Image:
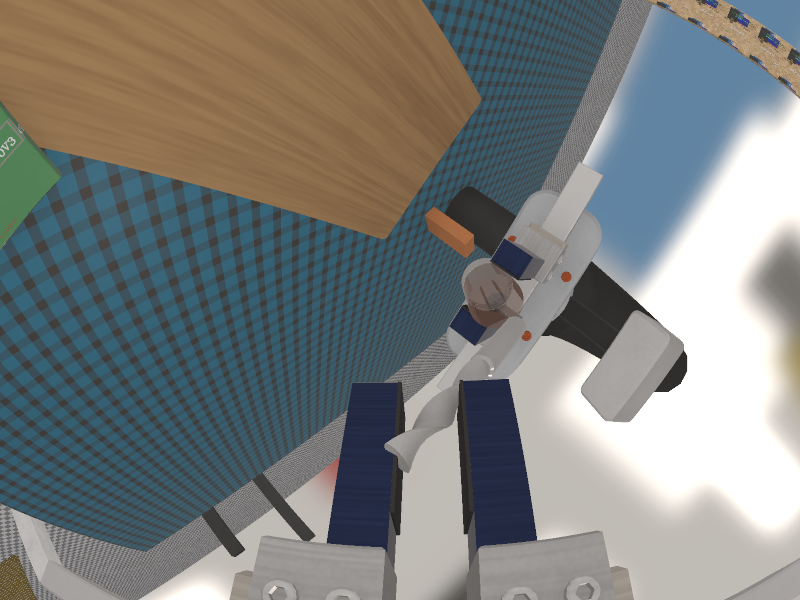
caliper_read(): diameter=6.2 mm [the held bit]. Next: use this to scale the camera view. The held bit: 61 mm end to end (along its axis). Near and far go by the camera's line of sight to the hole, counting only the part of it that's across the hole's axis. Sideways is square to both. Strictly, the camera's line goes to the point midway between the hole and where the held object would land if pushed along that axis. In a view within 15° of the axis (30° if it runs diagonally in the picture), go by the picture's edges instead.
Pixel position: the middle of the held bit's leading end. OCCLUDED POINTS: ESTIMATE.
(516, 325)
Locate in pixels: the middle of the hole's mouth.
(496, 302)
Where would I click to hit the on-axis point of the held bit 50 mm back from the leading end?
(431, 422)
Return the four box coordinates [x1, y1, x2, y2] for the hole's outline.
[486, 293, 506, 312]
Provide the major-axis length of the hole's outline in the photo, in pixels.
20 px
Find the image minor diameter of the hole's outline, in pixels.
18 px
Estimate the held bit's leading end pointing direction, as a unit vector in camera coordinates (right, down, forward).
[0.55, -0.29, 0.78]
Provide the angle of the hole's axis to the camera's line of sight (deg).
23 deg
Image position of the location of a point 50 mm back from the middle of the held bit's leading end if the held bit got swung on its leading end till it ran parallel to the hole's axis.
(575, 441)
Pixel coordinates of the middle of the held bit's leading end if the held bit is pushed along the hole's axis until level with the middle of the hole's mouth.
(505, 306)
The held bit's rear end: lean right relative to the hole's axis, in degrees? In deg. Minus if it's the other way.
-25
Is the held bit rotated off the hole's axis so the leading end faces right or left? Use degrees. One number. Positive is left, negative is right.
-25
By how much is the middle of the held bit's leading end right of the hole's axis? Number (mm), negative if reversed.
+2
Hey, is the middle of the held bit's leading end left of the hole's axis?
No
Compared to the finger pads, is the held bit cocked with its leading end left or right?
Right
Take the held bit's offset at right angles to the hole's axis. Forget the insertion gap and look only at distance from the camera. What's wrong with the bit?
Too far from the camera.
